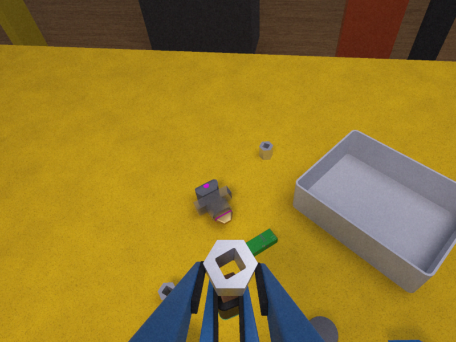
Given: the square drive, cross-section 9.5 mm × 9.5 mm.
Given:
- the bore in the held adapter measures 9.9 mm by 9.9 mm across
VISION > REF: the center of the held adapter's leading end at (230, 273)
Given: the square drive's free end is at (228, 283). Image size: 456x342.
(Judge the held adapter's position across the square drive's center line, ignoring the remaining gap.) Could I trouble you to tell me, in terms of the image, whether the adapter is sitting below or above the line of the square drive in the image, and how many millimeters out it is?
Above, 4 mm

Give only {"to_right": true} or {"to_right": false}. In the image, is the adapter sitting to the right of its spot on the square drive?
{"to_right": true}

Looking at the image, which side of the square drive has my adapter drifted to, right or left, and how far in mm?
Right, 1 mm

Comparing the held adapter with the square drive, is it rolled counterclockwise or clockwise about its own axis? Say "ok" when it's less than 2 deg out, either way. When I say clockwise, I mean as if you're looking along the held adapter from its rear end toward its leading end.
Counterclockwise

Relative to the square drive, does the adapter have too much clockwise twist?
No.

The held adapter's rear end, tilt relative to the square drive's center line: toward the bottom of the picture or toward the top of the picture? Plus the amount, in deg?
0 deg

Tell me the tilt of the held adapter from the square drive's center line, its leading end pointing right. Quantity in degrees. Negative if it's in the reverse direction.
0

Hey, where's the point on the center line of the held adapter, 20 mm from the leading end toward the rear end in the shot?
(230, 264)

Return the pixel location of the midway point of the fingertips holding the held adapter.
(230, 267)

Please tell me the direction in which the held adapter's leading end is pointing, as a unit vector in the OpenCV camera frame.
[0.00, 0.48, 0.88]

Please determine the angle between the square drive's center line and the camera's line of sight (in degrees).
9 deg

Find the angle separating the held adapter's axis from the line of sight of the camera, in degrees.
11 deg

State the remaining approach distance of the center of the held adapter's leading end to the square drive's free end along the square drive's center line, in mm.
Hard to tell when looking along the axis: about 0 to 10 mm. A look from the side would help.

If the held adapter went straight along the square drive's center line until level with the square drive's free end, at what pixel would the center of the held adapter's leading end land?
(230, 275)
